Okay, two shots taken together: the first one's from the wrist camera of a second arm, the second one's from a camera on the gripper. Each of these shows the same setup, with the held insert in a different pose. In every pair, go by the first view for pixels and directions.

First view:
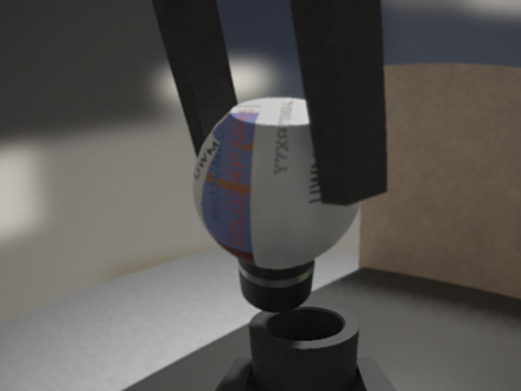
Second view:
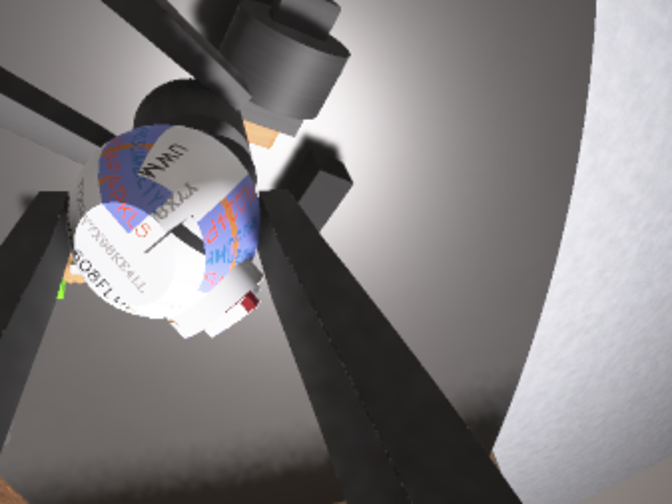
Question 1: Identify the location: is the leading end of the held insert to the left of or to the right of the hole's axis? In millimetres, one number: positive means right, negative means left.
-8
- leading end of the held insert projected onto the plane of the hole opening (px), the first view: (277, 321)

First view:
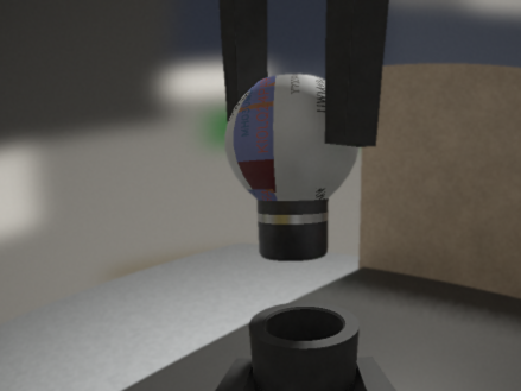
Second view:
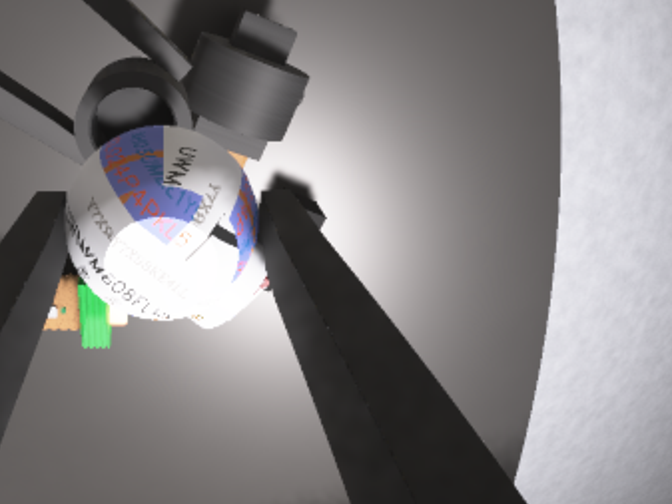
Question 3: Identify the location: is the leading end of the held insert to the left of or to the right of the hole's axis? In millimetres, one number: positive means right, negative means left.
-3
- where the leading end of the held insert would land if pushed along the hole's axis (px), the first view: (294, 311)

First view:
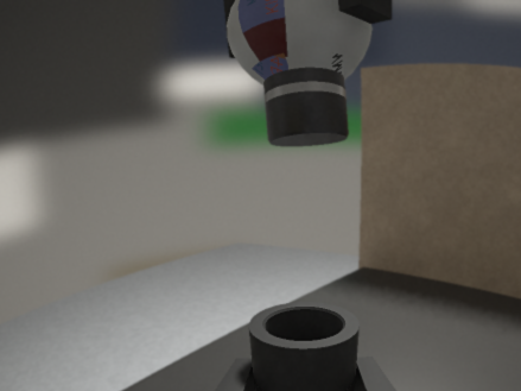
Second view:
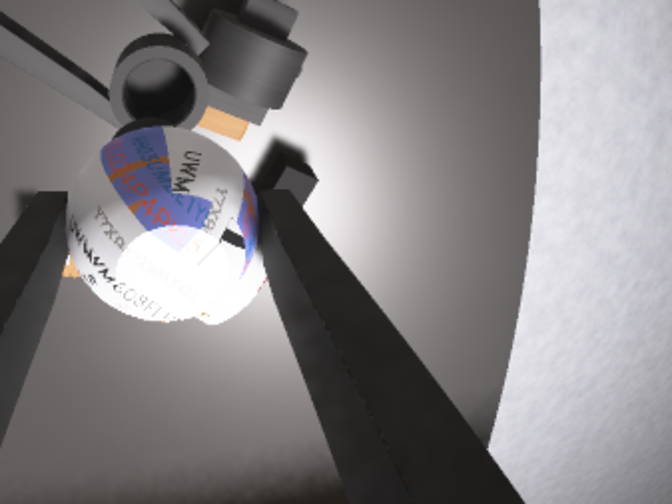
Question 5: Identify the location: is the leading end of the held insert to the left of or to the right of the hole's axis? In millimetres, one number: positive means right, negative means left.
2
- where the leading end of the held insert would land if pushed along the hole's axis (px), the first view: (309, 324)

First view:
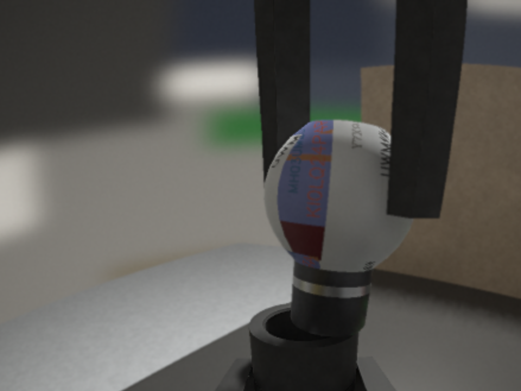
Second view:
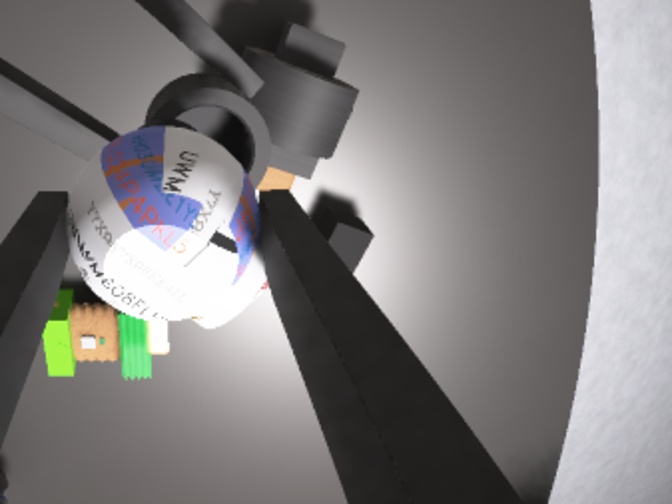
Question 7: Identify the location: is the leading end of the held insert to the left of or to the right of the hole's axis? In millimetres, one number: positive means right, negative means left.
7
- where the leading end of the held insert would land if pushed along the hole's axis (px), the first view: (327, 333)

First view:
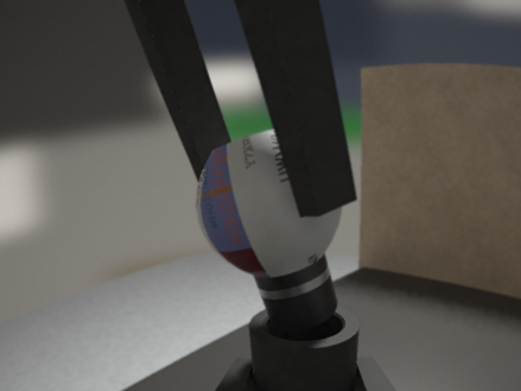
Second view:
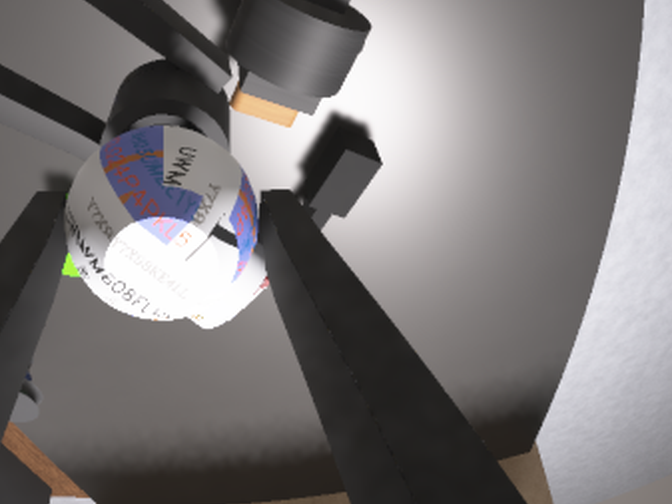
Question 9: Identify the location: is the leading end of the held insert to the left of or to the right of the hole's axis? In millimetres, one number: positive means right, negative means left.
0
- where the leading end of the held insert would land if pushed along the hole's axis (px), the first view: (304, 322)
